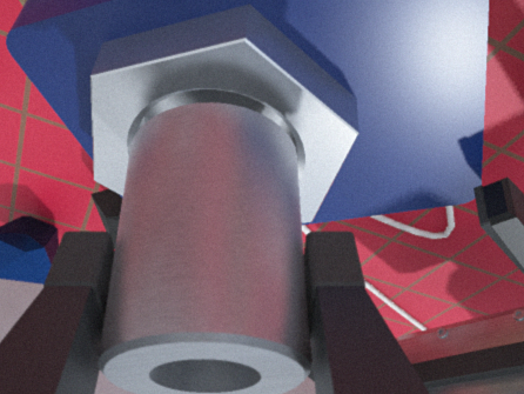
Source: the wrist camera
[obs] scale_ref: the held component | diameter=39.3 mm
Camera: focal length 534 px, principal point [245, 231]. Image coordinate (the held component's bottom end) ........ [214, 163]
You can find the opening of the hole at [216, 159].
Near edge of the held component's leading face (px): [223, 103]
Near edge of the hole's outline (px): [225, 97]
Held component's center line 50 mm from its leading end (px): [205, 372]
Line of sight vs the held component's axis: 51 deg
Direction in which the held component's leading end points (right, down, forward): [0.00, -0.85, 0.53]
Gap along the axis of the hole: 5.7 mm
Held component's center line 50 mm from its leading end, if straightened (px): [184, 366]
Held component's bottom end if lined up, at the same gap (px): [213, 176]
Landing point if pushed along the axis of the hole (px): [216, 146]

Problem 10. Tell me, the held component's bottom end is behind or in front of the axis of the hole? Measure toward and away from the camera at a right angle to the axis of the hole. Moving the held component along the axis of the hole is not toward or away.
In front

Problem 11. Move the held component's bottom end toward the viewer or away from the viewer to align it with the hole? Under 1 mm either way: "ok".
Away

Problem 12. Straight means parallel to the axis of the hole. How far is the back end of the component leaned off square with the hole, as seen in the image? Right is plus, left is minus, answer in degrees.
5°

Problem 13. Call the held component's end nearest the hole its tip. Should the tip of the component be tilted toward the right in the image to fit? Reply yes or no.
yes

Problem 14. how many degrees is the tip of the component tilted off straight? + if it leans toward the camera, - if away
+3°

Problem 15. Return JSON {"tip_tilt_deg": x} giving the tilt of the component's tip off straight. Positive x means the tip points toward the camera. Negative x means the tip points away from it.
{"tip_tilt_deg": 3}
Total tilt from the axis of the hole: 6 deg
